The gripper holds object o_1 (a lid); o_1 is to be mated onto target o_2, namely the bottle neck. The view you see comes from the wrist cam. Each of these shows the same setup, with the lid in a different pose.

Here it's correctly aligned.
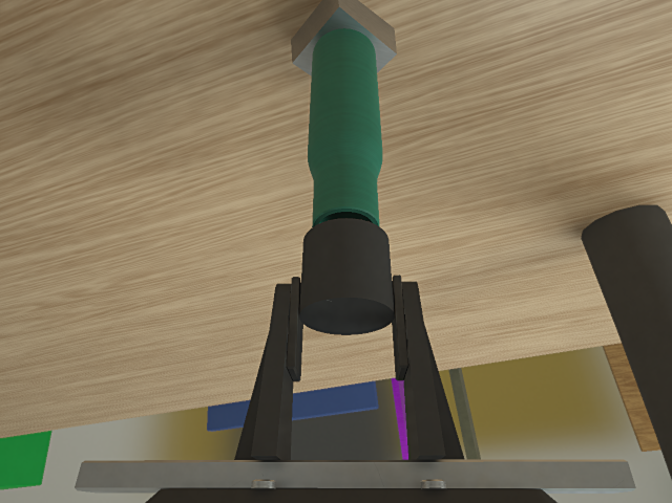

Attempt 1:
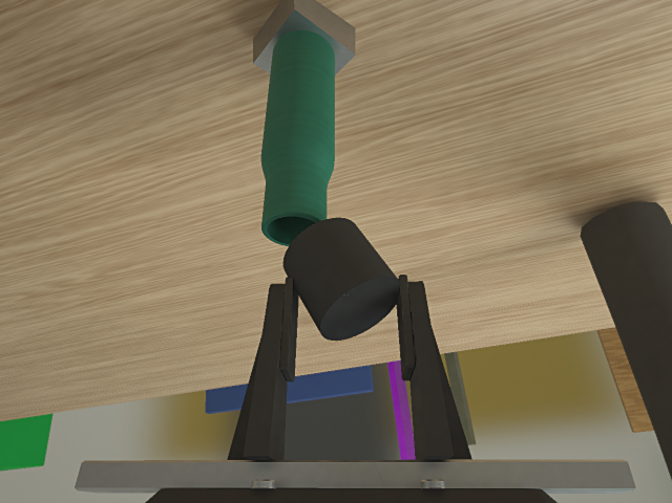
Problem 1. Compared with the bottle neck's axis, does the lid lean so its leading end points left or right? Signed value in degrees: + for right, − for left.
-27
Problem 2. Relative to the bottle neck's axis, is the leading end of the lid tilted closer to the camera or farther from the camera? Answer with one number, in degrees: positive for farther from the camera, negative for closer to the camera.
13
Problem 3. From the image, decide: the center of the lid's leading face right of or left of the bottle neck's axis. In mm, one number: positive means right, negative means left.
8.5
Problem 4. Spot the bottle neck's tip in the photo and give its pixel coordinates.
(294, 231)
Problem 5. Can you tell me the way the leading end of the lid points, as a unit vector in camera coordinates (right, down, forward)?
[-0.47, -0.67, 0.57]
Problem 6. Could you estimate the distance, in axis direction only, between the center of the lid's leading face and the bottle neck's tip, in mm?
8.4

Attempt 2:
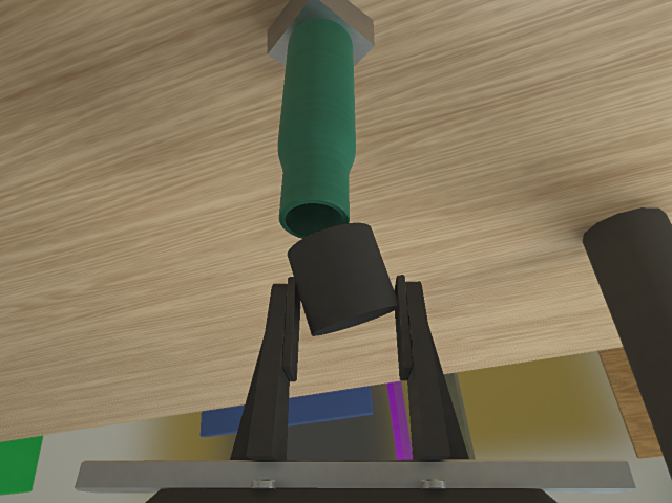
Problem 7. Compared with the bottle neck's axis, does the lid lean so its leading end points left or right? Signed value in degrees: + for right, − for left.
-19
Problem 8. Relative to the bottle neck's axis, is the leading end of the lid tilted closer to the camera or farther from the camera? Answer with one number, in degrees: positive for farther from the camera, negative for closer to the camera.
-16
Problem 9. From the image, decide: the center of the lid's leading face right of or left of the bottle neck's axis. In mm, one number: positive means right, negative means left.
4.4
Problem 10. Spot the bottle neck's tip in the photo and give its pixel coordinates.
(314, 221)
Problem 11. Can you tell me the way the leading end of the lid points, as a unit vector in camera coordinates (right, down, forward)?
[-0.31, -0.92, 0.26]
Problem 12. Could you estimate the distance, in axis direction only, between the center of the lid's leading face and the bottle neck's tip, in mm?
5.2
